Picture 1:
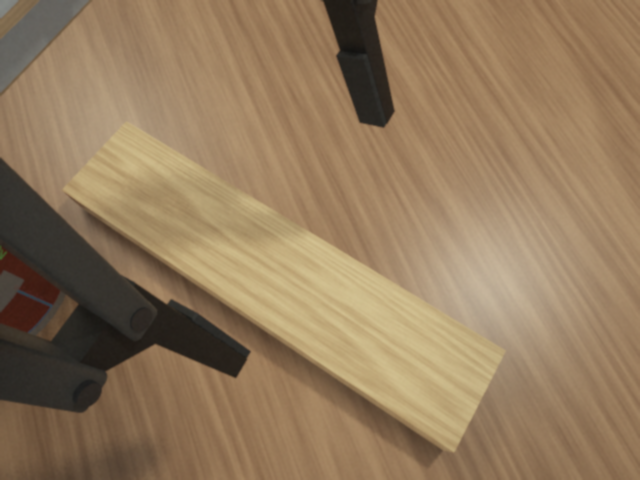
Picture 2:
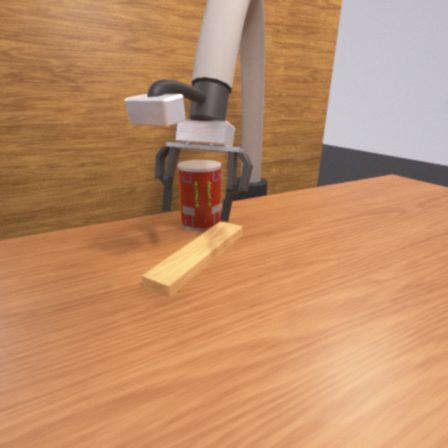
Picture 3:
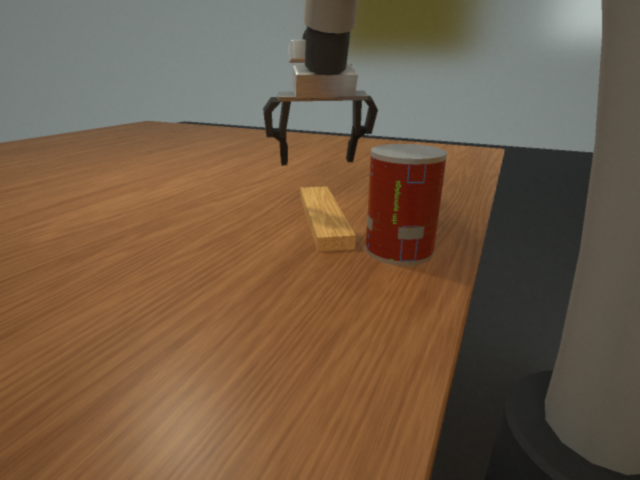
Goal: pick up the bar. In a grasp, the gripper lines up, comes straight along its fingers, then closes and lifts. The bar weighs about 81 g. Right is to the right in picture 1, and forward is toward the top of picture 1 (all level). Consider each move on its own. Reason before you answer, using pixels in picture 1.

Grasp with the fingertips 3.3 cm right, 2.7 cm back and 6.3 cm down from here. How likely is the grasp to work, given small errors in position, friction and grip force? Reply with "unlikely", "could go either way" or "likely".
Open fingertips: [351, 444] and [438, 265]
Their height above the table: 1.0 cm
Way in: clear.
The fingers overlap it by 0.9 cm from their tips.
Width at the pads: 4.2 cm
Once gripped, the pads press on it head-on.
Weight: about 81 g
Center of mass: [270, 270]
The pads can hold that.
Answer: likely

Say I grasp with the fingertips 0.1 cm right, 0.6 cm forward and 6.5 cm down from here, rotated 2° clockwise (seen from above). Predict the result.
Open fingertips: [268, 355] and [363, 200]
Their height above the table: 0.8 cm
Way in: clear.
The fingers overlap it by 1.1 cm from their tips.
Width at the pads: 4.2 cm
Once gripped, the pads press on it head-on.
Weight: about 81 g
Center of mass: [270, 270]
The pads can hold that.
Answer: It's held firmly, and lifts cleanly.

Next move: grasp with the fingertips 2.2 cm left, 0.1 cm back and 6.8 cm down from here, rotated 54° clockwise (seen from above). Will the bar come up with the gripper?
Open fingertips: [170, 301] and [355, 280]
Their height above the table: 0.4 cm
Way in: a finger hits the bar at [356, 261].
Answer: No
